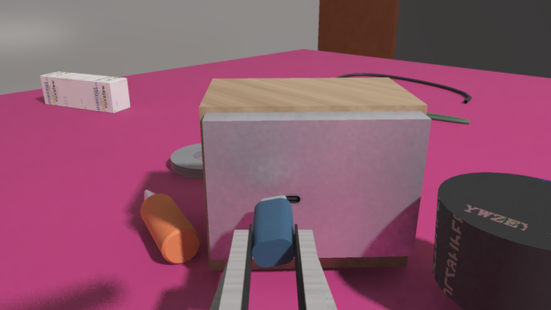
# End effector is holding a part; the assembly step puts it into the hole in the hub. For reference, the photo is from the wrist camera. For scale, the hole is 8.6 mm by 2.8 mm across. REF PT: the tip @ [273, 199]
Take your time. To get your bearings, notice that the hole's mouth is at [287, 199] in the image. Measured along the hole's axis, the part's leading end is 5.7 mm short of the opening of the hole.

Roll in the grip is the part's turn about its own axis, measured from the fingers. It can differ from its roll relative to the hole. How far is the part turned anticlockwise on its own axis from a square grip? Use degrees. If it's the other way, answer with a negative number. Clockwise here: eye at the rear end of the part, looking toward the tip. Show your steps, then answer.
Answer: Across its tip, its midline runs from [260, 202] to [286, 197]
Square in the fingers, that would run from [260, 199] to [286, 199]
So it's rolled about 11° anticlockwise
=> 11

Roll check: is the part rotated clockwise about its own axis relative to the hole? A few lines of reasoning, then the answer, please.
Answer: Across its tip, its midline runs from [260, 202] to [286, 197]
Matched to the hole, that would run from [260, 199] to [286, 199]
So it's rolled about 11° anticlockwise
=> no

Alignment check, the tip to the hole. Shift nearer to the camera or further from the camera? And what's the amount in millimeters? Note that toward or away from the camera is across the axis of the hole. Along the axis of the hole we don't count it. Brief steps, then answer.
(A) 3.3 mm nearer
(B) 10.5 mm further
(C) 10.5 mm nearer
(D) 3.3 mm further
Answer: Tip at [273, 199], hole at [287, 199]
Gap along the axis ≈ 5.7 mm
Pushed straight in, it lands at [272, 191]
Its miss has a component of 9.1 px nearer to the camera
Scale that way ≈ 2.76 px/mm
Offset = 9.1 / 2.76 = 3.3 mm
=> D

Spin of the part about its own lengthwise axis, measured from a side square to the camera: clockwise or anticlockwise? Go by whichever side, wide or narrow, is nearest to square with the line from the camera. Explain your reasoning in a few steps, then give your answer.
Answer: Across its tip, its midline runs from [260, 202] to [286, 197]
Square to the camera, that would run from [260, 199] to [286, 199]
So it's rolled about 11° anticlockwise
=> anticlockwise

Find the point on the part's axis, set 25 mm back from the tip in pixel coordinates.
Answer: [273, 243]

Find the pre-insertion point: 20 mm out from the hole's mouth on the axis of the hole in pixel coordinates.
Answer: [291, 231]

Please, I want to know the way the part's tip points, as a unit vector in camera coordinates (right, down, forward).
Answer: [0.00, -0.36, 0.93]

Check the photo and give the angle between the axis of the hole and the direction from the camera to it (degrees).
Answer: 27°

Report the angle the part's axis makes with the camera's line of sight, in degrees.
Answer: 27°

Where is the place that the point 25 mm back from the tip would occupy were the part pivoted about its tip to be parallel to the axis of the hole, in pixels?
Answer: [276, 243]

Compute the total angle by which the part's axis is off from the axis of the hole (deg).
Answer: 2°
